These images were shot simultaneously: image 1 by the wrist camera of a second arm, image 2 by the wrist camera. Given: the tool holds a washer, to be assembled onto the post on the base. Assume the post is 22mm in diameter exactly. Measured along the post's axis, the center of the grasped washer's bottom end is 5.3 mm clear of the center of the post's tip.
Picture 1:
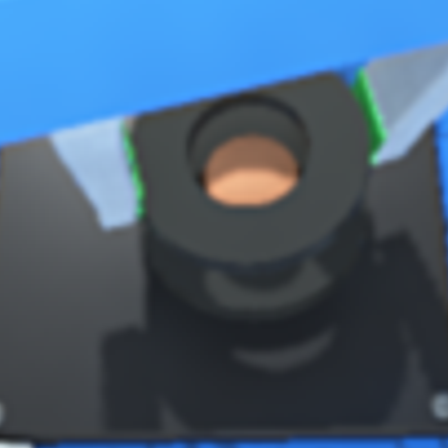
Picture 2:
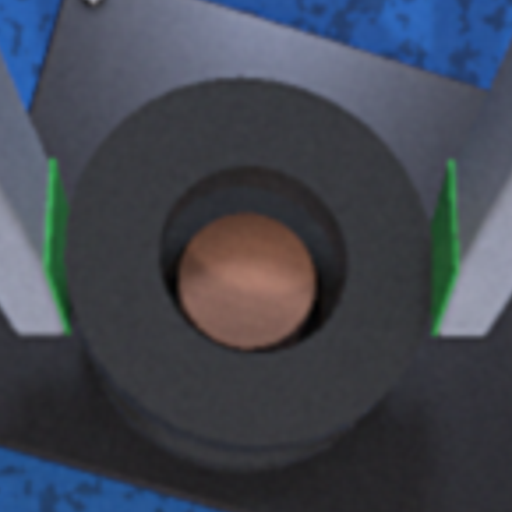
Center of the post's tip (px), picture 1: (251, 176)
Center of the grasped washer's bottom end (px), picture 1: (250, 160)
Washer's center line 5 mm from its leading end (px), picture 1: (248, 150)
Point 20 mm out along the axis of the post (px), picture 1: (250, 133)
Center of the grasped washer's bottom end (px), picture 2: (248, 276)
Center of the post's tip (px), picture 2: (247, 280)
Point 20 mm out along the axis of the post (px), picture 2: (254, 229)
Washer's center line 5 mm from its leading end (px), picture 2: (253, 263)
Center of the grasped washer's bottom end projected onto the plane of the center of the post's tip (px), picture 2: (247, 288)
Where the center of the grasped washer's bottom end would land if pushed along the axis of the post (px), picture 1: (250, 171)

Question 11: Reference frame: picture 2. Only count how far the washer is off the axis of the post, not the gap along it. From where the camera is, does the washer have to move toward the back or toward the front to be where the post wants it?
back

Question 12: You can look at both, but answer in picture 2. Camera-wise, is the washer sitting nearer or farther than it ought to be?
nearer

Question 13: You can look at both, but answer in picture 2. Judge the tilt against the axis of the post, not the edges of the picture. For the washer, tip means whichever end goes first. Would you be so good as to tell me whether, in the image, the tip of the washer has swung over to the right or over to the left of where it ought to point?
It has swung 4° over to the left.
